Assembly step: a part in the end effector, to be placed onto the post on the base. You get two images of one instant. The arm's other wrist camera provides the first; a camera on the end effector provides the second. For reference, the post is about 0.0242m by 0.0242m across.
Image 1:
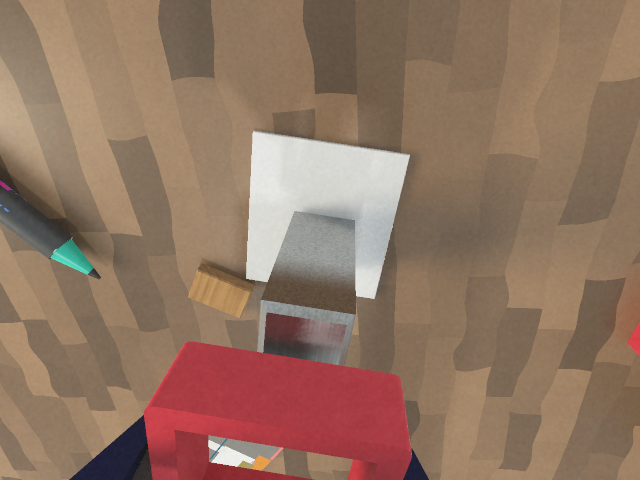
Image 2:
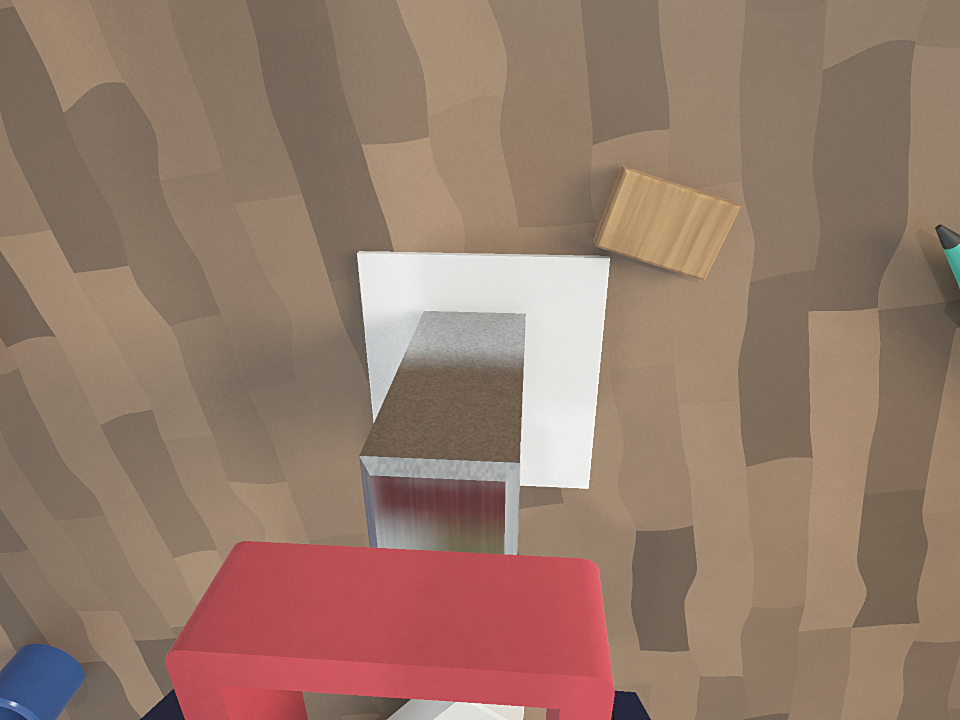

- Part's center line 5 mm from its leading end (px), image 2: (413, 711)
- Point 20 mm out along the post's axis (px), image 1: (290, 415)
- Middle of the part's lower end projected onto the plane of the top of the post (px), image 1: (298, 345)
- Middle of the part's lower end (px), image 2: (420, 671)
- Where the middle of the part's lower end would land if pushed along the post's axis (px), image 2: (446, 535)
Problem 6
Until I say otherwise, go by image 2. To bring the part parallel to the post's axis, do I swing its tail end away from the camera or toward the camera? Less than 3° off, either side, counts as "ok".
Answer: ok
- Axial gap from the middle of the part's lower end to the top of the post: 23.7 mm
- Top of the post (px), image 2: (439, 531)
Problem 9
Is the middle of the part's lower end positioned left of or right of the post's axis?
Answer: Right
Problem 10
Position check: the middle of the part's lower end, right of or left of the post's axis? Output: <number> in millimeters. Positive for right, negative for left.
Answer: 1.1
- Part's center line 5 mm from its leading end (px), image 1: (278, 452)
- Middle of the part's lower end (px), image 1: (283, 428)
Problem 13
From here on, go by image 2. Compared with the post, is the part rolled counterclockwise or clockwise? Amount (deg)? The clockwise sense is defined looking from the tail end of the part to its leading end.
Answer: 0°
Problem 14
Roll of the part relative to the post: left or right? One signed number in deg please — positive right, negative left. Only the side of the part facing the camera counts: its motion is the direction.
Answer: 0
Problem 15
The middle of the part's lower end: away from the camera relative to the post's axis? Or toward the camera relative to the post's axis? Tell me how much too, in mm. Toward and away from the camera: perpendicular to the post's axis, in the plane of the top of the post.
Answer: 0.6 mm away
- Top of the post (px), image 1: (302, 348)
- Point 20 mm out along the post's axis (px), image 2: (417, 640)
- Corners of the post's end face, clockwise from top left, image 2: (370, 475), (505, 481), (503, 582), (380, 575)
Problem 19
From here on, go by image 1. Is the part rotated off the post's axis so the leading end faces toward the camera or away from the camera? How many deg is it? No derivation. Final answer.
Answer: 0°
